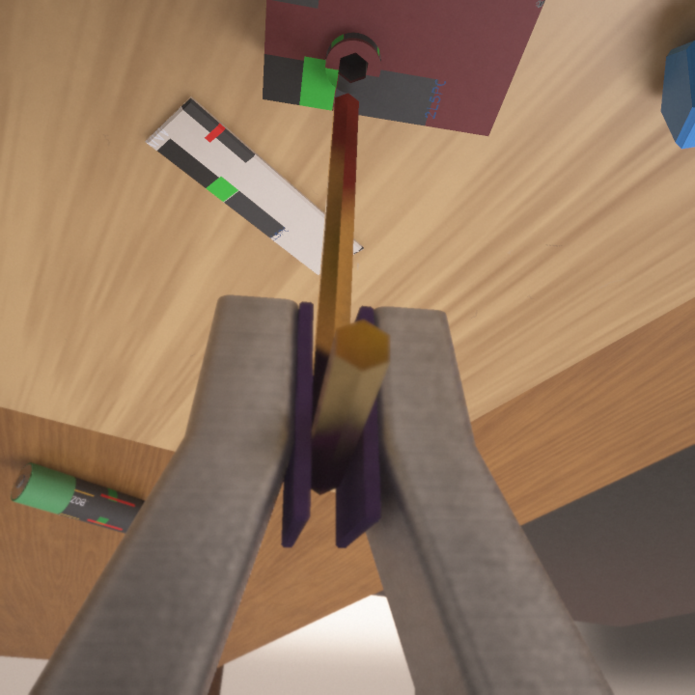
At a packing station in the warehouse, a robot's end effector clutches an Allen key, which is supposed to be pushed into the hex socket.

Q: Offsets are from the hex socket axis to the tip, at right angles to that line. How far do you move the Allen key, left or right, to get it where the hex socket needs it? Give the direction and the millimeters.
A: 0.9 mm right
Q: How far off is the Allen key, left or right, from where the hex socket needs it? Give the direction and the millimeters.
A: 0.9 mm left
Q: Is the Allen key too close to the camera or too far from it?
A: Too far
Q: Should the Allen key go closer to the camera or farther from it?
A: Closer
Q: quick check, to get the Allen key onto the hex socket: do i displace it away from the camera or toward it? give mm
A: toward the camera, 5.1 mm
